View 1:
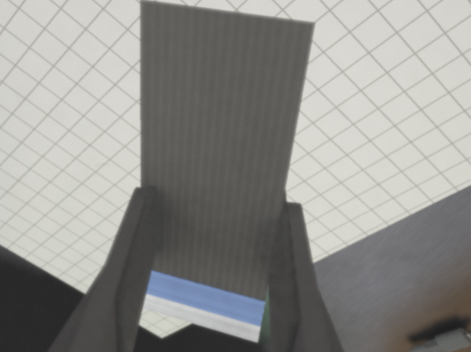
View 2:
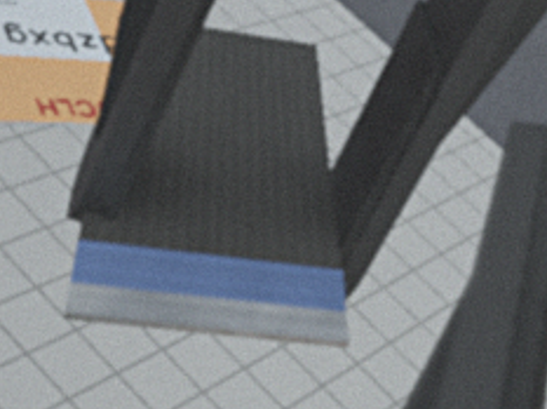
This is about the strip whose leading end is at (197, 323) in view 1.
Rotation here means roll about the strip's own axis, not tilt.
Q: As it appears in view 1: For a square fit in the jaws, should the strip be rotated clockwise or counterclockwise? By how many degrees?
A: 13° counterclockwise
